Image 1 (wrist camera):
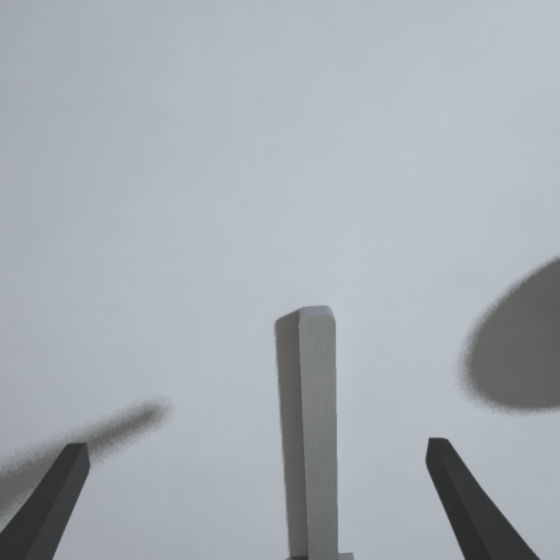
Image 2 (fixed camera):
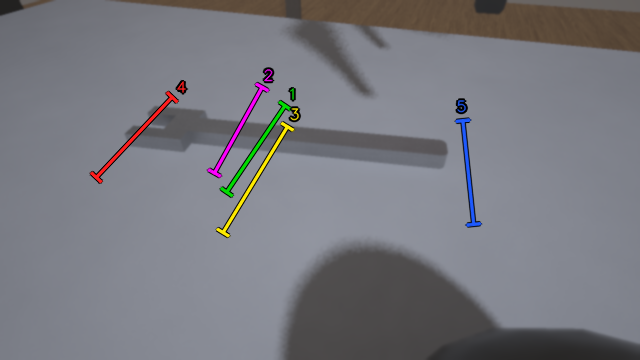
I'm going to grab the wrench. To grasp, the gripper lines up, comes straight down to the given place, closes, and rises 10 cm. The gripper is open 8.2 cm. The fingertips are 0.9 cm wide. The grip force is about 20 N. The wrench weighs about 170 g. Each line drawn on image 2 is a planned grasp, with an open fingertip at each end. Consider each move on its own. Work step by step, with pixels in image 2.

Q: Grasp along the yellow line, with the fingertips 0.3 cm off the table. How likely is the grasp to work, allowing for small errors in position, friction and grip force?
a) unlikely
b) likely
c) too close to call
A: Open fingertips: (223, 232) and (287, 126)
Way in: clear.
The fingers overlap it by 0.5 cm from their tips.
Width at the pads: 1.4 cm
Once gripped, the pads press on it about 5° from head-on.
Weight: about 170 g
Center of mass: (270, 137), 0.5 cm horizontally from the middle of where it's gripped
The pads can hold that.
Answer: b

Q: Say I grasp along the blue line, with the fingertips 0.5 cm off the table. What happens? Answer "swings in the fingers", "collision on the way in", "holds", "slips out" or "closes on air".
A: Open fingertips: (473, 224) and (462, 120)
Way in: clear.
Between the pads: nothing. They close 0.5 cm to the side of it.
Answer: closes on air

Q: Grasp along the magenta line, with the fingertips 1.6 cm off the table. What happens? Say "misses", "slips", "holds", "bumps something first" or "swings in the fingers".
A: Open fingertips: (214, 172) and (262, 87)
Way in: clear.
Between the pads: nothing. They close 0.8 cm short of it.
Answer: misses
